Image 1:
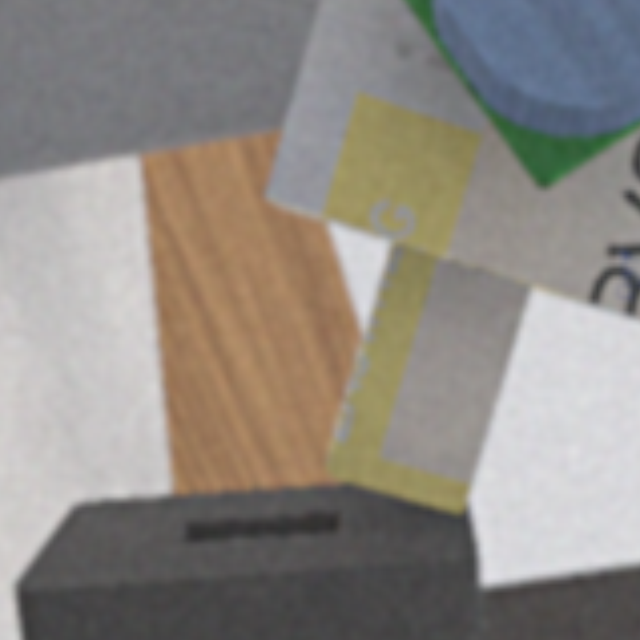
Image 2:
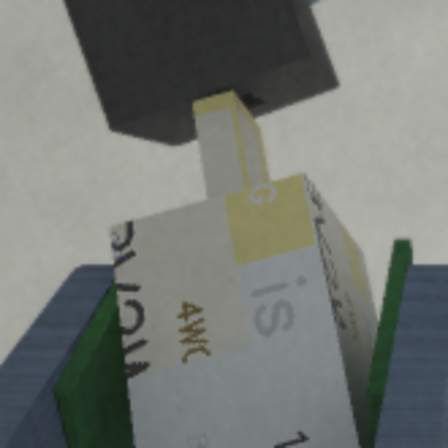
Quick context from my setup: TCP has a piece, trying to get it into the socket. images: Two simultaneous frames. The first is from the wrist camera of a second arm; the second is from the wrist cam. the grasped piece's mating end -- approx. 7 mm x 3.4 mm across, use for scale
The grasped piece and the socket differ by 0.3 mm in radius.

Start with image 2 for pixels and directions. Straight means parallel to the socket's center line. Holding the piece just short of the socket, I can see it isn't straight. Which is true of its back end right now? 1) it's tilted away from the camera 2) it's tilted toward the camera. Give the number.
2
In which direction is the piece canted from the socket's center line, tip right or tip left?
Right
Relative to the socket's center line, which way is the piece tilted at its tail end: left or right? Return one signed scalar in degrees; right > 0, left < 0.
-9
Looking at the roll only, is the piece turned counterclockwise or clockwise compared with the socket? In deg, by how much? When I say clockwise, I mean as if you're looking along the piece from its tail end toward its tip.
1° counterclockwise
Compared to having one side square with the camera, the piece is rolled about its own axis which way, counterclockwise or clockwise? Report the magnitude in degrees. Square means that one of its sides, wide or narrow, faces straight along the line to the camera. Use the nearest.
14° counterclockwise
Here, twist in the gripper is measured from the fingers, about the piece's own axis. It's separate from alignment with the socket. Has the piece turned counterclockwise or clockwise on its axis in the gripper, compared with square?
Counterclockwise
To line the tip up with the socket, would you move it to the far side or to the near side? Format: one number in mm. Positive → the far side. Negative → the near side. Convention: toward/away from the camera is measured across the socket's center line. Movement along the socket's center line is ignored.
6.5
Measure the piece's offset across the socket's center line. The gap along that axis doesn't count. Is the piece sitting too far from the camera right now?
No
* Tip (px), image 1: (393, 490)
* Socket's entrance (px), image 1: (262, 526)
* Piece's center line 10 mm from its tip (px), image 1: (451, 296)
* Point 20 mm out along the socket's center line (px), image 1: (221, 108)
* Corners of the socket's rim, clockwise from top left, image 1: (188, 522), (339, 511), (338, 531), (179, 542)
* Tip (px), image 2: (227, 113)
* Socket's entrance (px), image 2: (236, 106)
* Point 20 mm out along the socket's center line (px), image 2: (313, 316)
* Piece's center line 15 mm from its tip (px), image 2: (255, 279)
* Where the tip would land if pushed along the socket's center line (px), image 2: (221, 97)
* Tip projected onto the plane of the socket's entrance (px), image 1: (395, 518)
